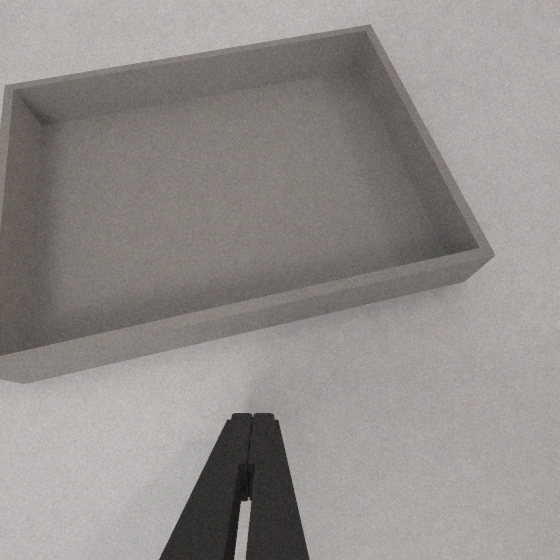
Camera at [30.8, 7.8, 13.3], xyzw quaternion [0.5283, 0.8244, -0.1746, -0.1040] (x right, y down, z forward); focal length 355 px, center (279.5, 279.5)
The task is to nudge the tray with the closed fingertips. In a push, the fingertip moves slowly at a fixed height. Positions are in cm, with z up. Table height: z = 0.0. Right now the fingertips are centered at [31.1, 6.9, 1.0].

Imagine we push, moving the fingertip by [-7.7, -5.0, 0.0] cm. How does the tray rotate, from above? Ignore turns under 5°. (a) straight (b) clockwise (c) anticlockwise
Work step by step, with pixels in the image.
The push goes from [253, 430] to [228, 196].
In the image, it goes mostly up.
The center of mass is at [224, 186]. Projected to the push's height, it's at [223, 180].
The push's line passes through the center of mass.
Pushing up, through the center of mass, slides it with almost no turn.
Answer: a

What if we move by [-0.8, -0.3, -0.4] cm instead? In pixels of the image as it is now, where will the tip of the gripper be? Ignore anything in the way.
[257, 403]

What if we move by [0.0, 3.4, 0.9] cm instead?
[361, 486]
